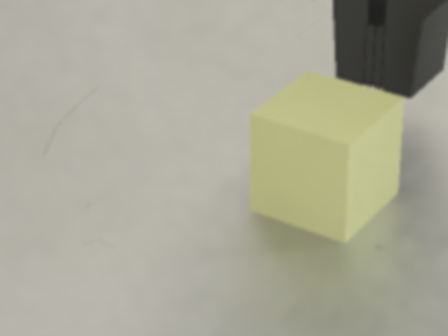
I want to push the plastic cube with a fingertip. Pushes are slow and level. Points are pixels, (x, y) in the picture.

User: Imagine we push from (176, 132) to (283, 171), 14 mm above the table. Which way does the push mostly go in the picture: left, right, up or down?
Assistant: right

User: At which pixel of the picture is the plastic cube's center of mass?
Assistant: (326, 154)

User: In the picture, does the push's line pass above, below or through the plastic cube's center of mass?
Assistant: Below it

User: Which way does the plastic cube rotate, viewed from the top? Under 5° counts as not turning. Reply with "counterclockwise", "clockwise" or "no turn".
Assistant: counterclockwise
